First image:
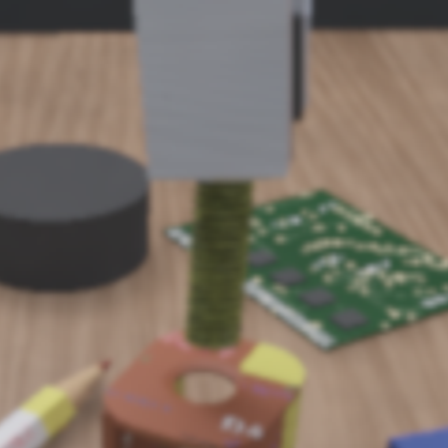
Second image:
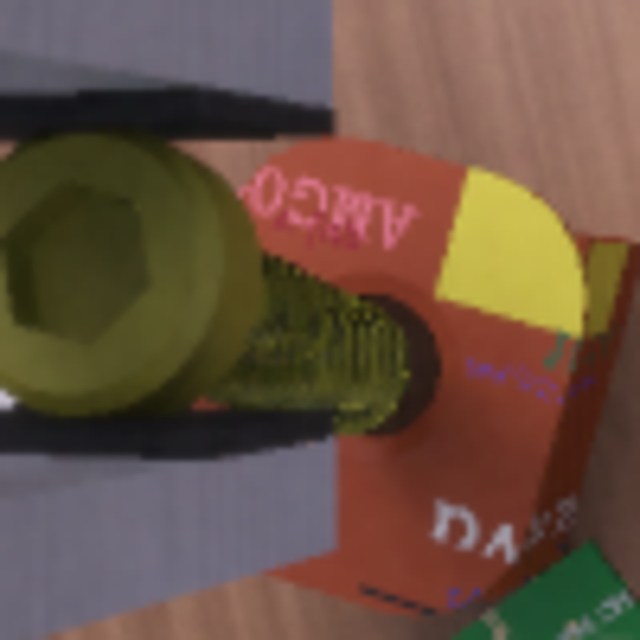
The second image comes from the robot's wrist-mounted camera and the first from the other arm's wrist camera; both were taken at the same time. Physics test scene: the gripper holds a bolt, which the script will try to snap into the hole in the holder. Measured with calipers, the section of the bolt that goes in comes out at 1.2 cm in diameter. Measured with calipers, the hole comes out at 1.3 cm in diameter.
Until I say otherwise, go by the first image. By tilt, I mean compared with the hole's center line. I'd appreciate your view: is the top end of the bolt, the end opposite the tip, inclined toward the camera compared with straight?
No
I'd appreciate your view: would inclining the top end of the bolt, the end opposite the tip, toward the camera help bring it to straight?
Yes
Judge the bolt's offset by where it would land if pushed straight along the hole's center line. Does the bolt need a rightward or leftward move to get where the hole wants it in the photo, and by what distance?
Leftward, 1.1 mm
